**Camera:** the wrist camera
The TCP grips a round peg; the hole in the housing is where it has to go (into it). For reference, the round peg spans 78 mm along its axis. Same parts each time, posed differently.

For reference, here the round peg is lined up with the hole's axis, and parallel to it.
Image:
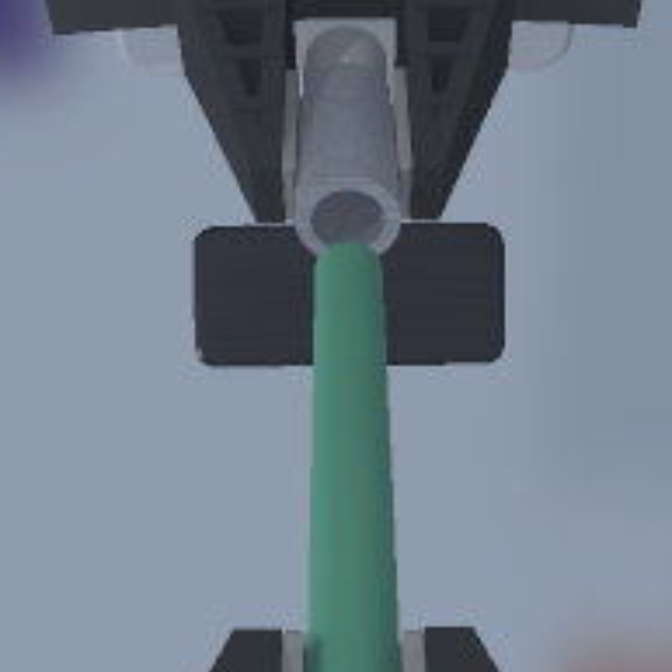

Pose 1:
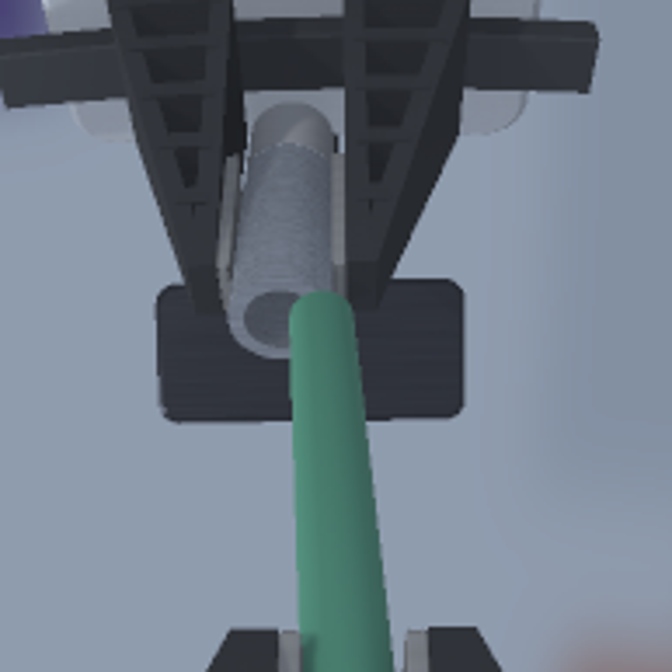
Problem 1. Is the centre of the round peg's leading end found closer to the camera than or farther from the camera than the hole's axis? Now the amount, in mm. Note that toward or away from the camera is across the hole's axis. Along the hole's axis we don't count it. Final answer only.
closer, 3 mm
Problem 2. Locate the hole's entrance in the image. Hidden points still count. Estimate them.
(280, 319)
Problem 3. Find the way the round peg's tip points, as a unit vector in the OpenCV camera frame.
[-0.05, -0.69, 0.72]
